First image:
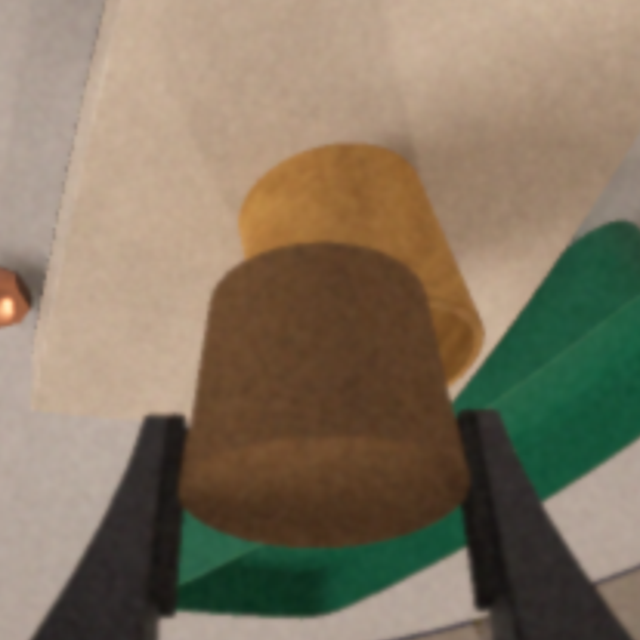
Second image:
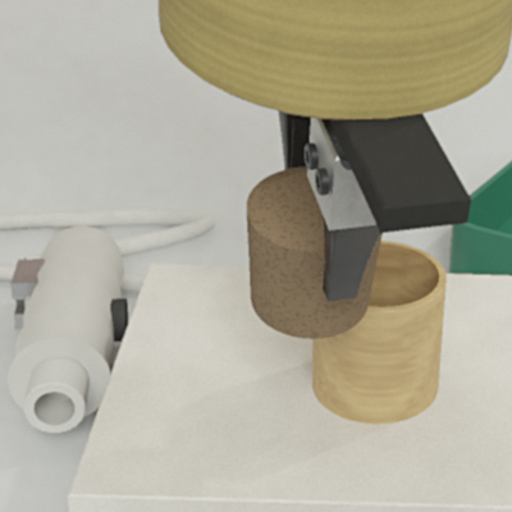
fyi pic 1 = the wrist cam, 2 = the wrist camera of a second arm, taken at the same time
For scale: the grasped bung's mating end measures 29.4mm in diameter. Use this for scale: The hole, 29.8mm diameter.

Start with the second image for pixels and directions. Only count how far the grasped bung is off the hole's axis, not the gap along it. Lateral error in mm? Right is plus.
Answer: -16.9 mm
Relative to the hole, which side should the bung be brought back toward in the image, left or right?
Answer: Right
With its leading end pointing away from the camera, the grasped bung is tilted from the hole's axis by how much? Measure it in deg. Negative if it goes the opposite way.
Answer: 9
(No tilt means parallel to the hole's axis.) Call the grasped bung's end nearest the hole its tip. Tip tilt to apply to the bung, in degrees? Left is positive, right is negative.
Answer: -3°
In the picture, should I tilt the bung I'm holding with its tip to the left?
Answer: No
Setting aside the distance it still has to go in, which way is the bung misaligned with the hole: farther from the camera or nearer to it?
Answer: Nearer
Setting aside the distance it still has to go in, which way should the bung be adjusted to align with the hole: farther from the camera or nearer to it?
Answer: Farther
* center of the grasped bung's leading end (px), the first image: [318, 312]
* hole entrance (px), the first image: [379, 367]
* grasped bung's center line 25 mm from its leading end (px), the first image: [324, 485]
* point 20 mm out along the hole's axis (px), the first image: [414, 480]
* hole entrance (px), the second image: [380, 273]
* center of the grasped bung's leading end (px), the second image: [309, 297]
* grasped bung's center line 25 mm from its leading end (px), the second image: [316, 214]
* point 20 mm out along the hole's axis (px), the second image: [383, 203]
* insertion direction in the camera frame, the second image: [-0.05, 0.88, 0.47]
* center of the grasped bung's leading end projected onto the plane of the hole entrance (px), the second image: [309, 307]
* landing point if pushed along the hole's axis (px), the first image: [313, 294]
